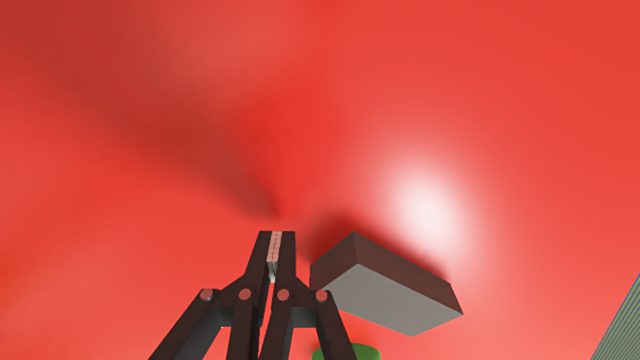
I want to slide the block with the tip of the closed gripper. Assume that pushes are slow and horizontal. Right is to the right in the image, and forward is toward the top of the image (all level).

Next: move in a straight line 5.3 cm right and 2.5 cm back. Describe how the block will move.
It slides, and turns clockwise by about 15° (seen from above).

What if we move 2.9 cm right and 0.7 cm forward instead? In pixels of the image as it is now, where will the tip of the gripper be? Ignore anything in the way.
(333, 233)

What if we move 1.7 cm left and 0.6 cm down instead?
(248, 233)
